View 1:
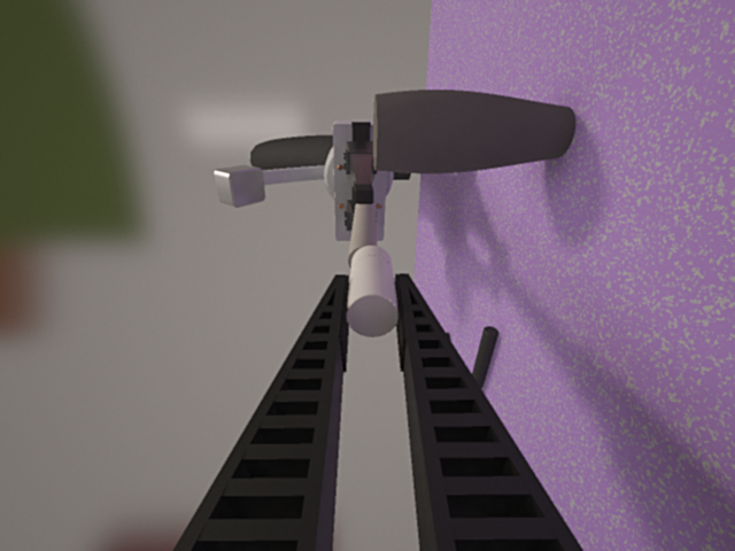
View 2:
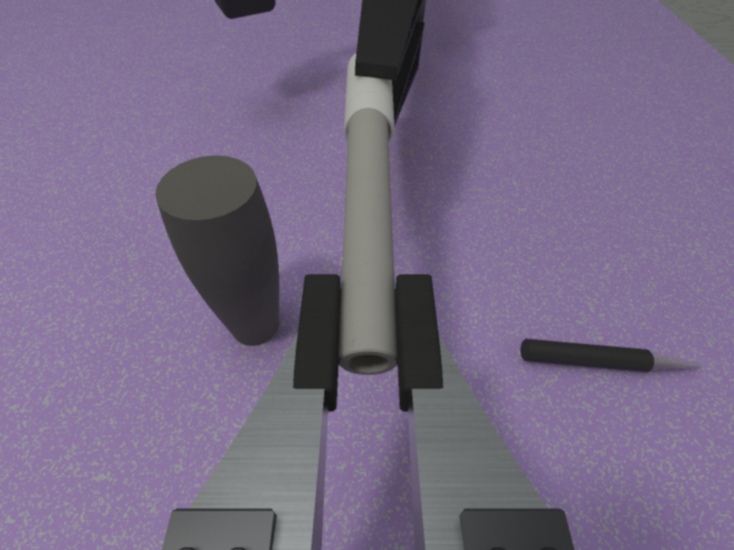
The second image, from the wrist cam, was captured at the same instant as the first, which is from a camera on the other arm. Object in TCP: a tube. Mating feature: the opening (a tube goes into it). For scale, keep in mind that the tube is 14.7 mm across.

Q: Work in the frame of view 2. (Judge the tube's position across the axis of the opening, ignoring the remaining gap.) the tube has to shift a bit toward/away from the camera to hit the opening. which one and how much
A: away, 4.2 mm
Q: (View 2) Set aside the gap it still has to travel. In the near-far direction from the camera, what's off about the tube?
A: It's too near the camera.
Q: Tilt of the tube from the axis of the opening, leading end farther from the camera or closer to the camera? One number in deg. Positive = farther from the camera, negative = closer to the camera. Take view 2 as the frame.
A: -0.3
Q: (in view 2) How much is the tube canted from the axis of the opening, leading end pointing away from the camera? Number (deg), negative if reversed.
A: -0.3
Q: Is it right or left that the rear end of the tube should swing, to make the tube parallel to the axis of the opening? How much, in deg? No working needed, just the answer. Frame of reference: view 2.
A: left, 0.1°
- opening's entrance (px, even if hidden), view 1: (371, 263)
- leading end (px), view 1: (362, 261)
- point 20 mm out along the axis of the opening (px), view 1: (371, 247)
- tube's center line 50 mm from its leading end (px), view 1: (364, 226)
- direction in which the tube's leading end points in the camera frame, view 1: [-0.01, 0.47, -0.88]
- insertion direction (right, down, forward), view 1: [0.00, 0.47, -0.88]
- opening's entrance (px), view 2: (369, 132)
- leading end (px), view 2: (368, 125)
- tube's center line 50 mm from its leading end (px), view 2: (368, 225)
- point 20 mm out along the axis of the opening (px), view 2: (369, 167)
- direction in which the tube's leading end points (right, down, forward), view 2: [0.00, -0.81, 0.58]
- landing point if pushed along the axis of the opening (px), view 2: (368, 122)
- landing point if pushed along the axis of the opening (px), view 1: (362, 262)
